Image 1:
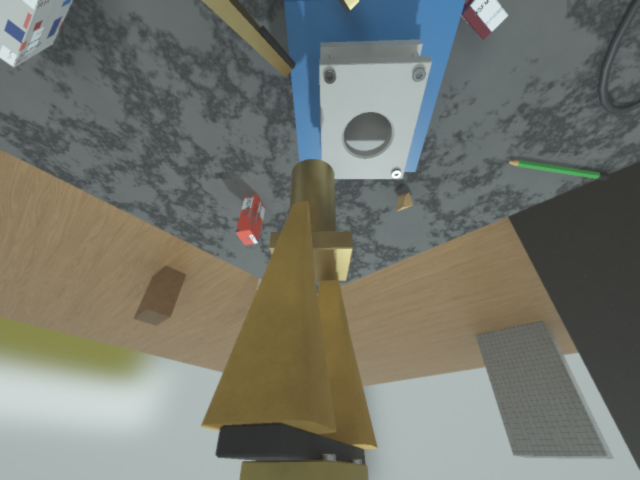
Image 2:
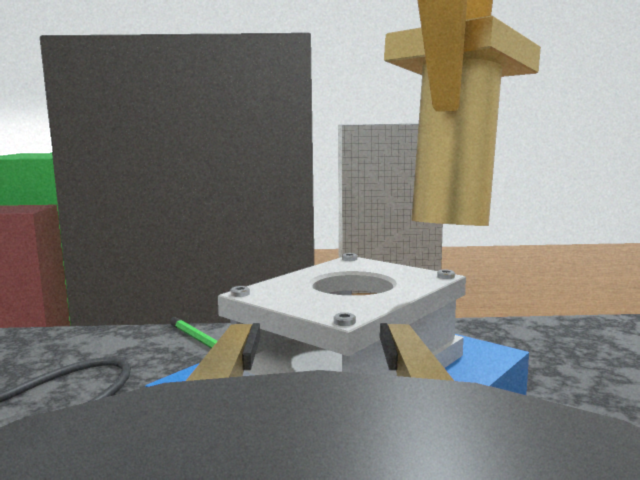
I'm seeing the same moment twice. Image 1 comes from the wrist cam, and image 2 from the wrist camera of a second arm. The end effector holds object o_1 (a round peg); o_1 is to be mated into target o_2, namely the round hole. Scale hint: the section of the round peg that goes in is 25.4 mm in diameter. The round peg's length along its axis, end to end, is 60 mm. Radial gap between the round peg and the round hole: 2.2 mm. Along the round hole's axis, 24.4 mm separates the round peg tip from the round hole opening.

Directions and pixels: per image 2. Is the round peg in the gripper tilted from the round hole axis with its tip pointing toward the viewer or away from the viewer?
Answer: toward
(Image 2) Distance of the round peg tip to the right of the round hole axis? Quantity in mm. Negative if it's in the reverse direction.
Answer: 33.4
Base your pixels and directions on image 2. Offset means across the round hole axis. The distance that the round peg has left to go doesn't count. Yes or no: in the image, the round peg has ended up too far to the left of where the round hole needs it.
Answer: No
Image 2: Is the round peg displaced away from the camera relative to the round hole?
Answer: No
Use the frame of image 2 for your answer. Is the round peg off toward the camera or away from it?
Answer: toward
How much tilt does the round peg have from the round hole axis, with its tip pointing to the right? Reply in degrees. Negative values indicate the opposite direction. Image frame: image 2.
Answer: -3
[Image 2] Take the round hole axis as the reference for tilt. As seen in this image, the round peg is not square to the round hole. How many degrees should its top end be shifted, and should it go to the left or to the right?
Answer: 3 degrees, to the left
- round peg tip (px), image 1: (312, 174)
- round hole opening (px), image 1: (367, 136)
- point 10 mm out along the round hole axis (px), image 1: (369, 145)
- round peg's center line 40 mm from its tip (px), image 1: (312, 231)
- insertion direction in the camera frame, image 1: [0.03, -0.79, 0.62]
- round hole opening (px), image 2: (352, 282)
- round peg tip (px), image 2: (449, 223)
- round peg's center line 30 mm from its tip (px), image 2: (456, 132)
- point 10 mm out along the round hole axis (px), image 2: (352, 256)
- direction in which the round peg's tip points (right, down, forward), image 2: [-0.06, 1.00, 0.08]
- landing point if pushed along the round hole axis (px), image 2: (447, 292)
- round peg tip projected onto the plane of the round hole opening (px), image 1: (314, 150)
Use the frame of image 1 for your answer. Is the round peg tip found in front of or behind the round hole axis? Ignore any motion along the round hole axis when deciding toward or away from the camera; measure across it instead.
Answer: behind
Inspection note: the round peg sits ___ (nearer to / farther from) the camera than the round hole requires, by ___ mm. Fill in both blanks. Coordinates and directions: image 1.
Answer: Farther from, 7.6 mm
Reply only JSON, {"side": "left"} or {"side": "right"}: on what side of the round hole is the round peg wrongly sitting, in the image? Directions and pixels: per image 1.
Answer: {"side": "left"}
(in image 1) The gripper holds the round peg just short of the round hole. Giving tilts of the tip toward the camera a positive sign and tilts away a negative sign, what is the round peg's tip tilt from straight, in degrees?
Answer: +9°
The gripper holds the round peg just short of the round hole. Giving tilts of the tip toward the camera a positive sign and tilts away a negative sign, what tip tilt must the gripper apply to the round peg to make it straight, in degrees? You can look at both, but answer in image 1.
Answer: -9°
